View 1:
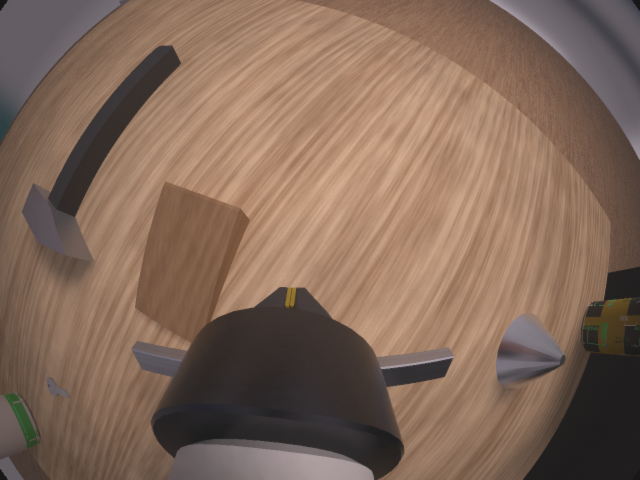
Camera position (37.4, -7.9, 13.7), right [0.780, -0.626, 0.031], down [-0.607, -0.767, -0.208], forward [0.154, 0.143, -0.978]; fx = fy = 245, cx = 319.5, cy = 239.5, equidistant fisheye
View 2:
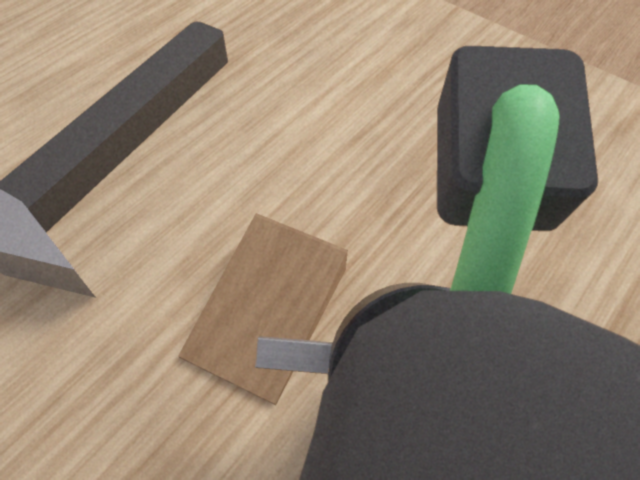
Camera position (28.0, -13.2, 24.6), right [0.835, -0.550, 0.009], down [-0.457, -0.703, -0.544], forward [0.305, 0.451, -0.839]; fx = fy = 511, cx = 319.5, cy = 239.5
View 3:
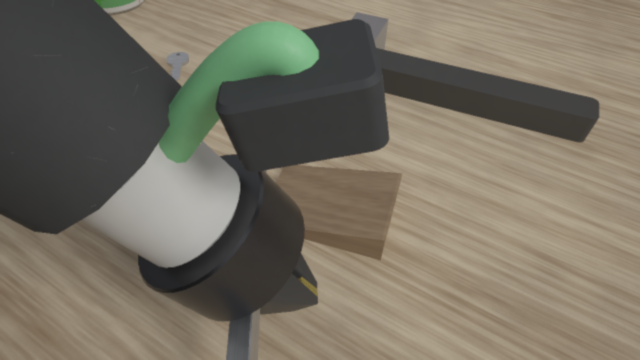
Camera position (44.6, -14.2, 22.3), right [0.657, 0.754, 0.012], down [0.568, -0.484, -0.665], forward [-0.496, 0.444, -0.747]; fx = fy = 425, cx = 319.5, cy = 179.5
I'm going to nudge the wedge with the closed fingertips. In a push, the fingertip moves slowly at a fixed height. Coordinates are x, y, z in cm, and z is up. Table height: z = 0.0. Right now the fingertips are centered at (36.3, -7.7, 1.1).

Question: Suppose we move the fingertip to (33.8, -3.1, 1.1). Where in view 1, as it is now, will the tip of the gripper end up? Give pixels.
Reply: (206, 260)

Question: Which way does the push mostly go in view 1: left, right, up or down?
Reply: left

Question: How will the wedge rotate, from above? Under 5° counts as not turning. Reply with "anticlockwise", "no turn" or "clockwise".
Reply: no turn

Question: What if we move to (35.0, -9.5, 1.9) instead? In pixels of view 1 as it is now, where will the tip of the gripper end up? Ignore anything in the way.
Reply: (293, 346)
